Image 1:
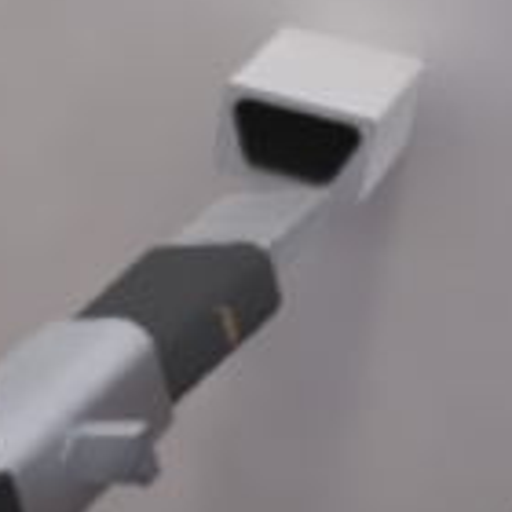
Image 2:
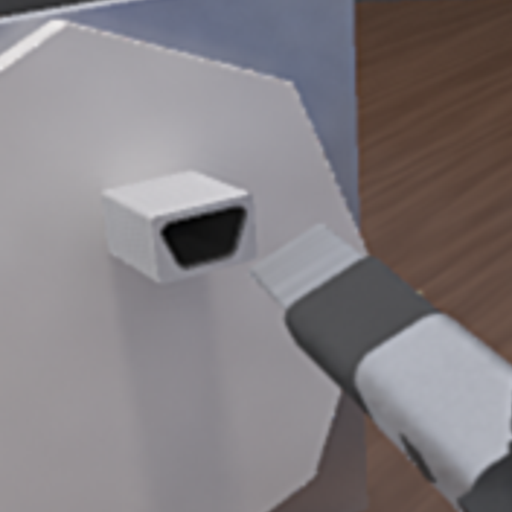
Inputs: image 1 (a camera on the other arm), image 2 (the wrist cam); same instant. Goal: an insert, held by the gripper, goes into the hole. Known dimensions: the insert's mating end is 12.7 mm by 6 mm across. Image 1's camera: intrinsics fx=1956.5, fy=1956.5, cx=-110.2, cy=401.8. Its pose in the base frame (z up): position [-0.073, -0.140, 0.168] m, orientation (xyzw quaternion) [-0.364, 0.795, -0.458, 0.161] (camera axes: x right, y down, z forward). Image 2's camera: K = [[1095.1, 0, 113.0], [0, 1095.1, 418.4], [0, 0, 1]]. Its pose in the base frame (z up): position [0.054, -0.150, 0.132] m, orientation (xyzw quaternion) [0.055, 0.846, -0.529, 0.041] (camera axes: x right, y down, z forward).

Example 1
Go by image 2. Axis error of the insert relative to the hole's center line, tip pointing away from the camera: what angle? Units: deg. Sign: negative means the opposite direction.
3

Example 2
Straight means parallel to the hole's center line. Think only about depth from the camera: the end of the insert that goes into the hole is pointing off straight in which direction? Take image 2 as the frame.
Away from the camera

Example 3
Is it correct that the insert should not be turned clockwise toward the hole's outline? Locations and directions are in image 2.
No

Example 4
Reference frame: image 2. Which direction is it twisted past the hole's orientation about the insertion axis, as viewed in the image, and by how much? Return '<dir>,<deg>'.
counterclockwise,24

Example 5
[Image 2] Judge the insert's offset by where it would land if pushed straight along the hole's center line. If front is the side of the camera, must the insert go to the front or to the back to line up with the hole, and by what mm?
To the front, 3.8 mm.

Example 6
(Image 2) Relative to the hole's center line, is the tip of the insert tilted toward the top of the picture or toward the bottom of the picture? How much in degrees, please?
up, 9°

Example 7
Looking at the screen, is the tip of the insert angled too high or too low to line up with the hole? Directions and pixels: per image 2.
Too high
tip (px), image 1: (281, 217)
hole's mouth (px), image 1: (292, 145)
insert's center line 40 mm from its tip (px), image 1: (83, 397)
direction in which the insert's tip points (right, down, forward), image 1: [0.58, -0.47, 0.66]
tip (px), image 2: (291, 261)
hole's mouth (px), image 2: (205, 238)
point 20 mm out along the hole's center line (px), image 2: (269, 270)
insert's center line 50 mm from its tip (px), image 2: (477, 431)
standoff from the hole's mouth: 18.4 mm
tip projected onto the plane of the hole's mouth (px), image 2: (232, 233)
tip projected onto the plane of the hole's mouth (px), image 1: (331, 156)
